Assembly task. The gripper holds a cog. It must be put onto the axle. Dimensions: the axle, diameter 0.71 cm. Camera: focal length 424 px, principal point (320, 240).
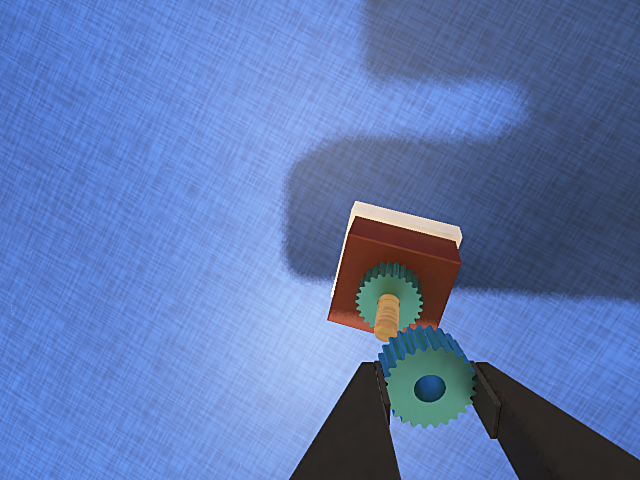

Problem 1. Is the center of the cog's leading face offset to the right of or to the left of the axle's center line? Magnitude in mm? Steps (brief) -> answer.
Leading end at (419, 363), axle at (385, 333)
Gap along the axis ≈ 13.9 mm
Pushed straight on, it lands at (418, 333)
Its miss has a component of 32.9 px right
Scale that way ≈ 3.56 px/mm
Offset = 32.9 / 3.56 = 9.2 mm
Answer: right, 9.2 mm
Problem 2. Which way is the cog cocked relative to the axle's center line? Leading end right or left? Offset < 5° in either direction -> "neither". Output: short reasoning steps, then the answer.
Leading end at (419, 363)
10 mm back along its center line: (429, 387)
If it were straight, that would be at (420, 389)
The difference has a component of 8.9 px right
At about 4.45 px/mm, that's 8.9 / 4.45 = 2.0 mm
Its rear end leans asin(2.0 / 10) = 12° that way, so its leading end points left
Answer: left
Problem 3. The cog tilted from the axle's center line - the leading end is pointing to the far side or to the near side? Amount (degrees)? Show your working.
Leading end at (419, 363)
10 mm back along its center line: (429, 387)
If it were straight, that would be at (420, 389)
The difference has a component of 2.6 px to the near side
At about 3.54 px/mm, that's 2.6 / 3.54 = 0.7 mm
Its rear end leans asin(0.7 / 10) = 4° that way, so its leading end points to the far side
Answer: far side, 4°
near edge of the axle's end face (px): (385, 326)
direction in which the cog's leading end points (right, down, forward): [0.00, -0.27, 0.96]
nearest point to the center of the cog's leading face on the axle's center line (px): (382, 363)
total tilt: 12°
